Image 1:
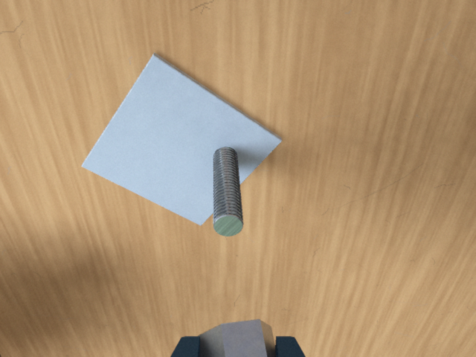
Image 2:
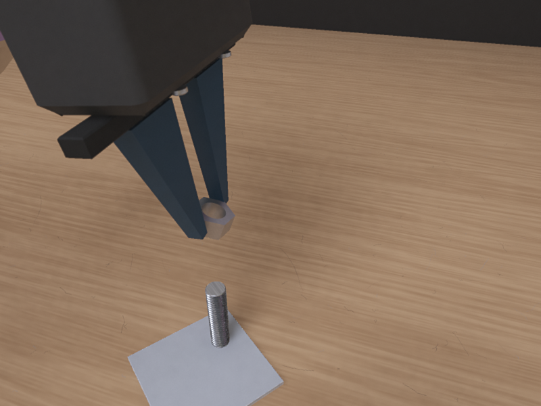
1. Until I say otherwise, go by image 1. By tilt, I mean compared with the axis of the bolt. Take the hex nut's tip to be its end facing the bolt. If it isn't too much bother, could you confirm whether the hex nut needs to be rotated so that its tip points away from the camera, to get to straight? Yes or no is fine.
Yes

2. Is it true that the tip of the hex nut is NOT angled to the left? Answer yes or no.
no

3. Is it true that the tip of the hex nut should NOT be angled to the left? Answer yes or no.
yes

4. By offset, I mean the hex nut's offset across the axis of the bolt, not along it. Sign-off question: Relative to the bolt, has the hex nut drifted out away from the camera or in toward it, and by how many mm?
In toward the camera, 0.7 mm

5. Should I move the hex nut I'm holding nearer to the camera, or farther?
I should move it farther.

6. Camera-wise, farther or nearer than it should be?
Nearer
